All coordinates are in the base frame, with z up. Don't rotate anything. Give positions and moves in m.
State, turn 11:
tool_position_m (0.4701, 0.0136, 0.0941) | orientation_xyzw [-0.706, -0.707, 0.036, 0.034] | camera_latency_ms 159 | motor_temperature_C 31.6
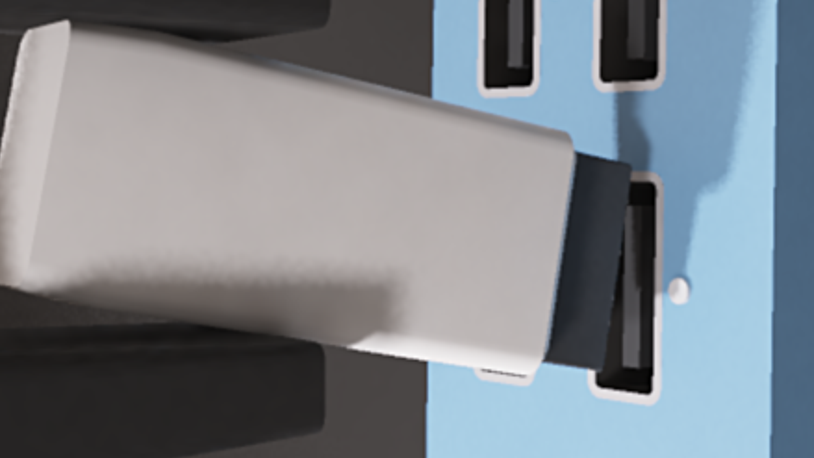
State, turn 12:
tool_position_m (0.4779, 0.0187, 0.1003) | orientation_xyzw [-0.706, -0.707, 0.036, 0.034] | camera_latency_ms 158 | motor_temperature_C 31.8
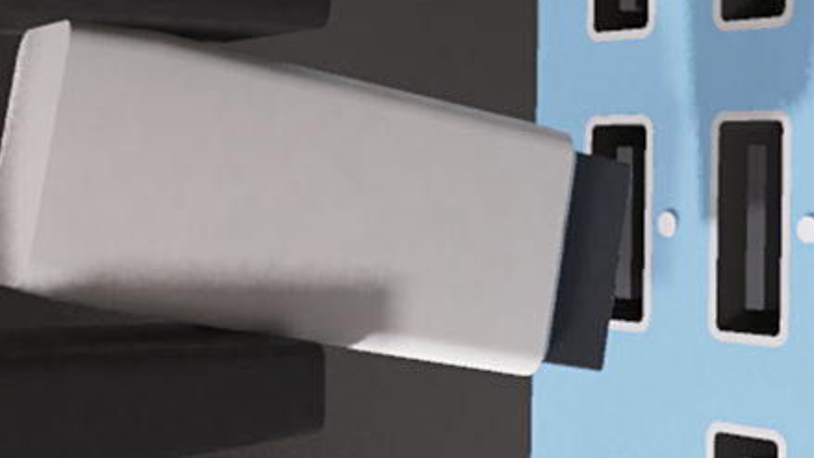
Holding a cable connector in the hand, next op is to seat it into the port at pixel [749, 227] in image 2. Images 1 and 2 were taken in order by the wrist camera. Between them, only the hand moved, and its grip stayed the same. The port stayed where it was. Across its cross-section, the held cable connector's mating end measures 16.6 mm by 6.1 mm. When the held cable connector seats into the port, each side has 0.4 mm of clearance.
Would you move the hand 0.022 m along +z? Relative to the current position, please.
(0.0000, 0.0000, 0.0220)
